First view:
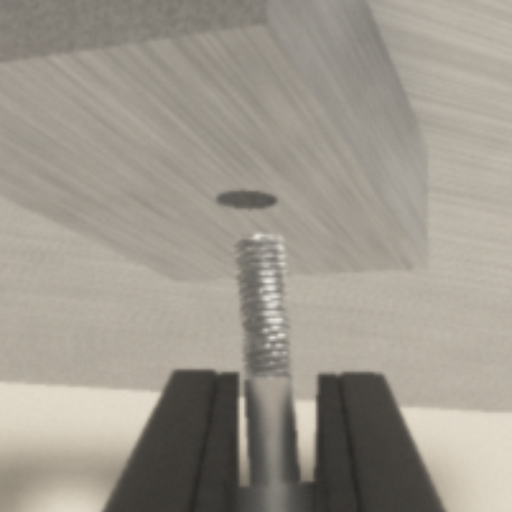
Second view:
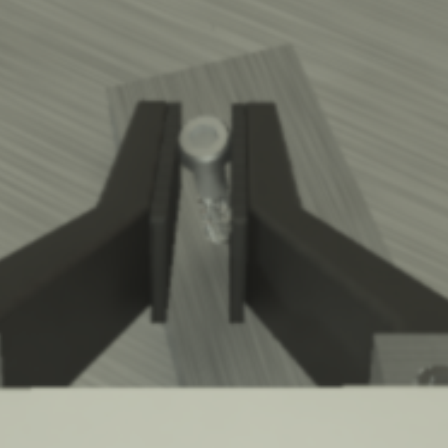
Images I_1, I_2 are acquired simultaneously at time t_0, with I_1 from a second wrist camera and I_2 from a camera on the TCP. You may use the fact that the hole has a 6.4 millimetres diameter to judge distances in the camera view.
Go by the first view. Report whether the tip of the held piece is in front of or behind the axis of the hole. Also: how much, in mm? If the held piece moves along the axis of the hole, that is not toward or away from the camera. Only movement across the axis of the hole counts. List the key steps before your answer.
The first view: leading end at (258, 239), hole at (246, 200)
The second view: leading end at (219, 229), hole at (228, 225)
Let g be the gap along the axis, d the offset away from the first view's camera, and s the offset to the right in the first view
s ≈ 1.3 mm
In the first view it looks 3.8 mm out along the axis: 0.95 g + 0.3 d = 3.8
In the second view it looks -0.6 mm out along the axis: 0.47 g + 0.88 d + 0.02 s = -0.6
Solving: g = 5.1 mm, d = -3.4 mm
=> In front, 3.4 mm
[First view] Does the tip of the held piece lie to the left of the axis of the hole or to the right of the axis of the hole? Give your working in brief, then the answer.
Leading end at (258, 239), hole at (246, 200)
Gap along the axis ≈ 5.1 mm
Pushed straight in, it lands at (259, 190)
Its miss has a component of 13.0 px to the right
Scale that way ≈ 9.88 px/mm
Offset = 13.0 / 9.88 = 1.3 mm
=> Right
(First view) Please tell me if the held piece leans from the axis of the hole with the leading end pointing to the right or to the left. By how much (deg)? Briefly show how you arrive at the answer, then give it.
Leading end at (258, 239)
20 mm back along its center line: (272, 444)
If it were straight, that would be at (253, 445)
The difference has a component of 19.1 px to the right
At about 10.62 px/mm, that's 19.1 / 10.62 = 1.8 mm
Its back end leans asin(1.8 / 20) = 5° that way, so its leading end points to the left
=> Left, 5°
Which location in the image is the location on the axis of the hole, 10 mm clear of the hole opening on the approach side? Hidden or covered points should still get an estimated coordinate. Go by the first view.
(244, 295)
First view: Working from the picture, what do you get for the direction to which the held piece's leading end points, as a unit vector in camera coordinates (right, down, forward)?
[-0.07, -0.98, 0.18]
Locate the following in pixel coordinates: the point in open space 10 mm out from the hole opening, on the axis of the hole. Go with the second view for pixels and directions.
(229, 195)
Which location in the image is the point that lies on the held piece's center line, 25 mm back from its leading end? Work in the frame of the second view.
(205, 145)
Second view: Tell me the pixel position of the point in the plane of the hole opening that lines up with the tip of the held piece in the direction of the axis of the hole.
(219, 244)
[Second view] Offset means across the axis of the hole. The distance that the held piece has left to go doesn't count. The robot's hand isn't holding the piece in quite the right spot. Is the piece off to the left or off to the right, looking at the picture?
It's off to the left.
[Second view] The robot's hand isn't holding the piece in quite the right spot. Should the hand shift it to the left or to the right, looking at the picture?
It should shift it to the right.
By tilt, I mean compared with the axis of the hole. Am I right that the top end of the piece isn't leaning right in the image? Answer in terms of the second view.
Yes
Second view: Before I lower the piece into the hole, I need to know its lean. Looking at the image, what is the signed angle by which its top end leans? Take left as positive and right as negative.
5°
